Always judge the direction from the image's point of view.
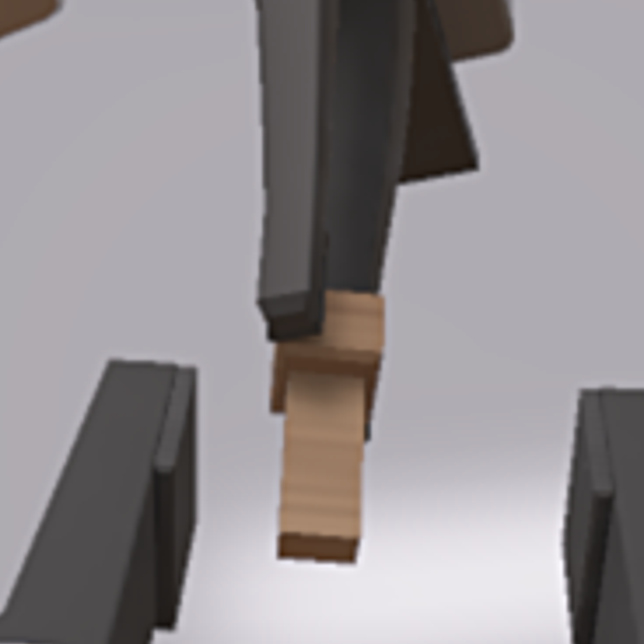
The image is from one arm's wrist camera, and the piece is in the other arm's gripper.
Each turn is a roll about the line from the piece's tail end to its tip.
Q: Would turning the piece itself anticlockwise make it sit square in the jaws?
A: yes
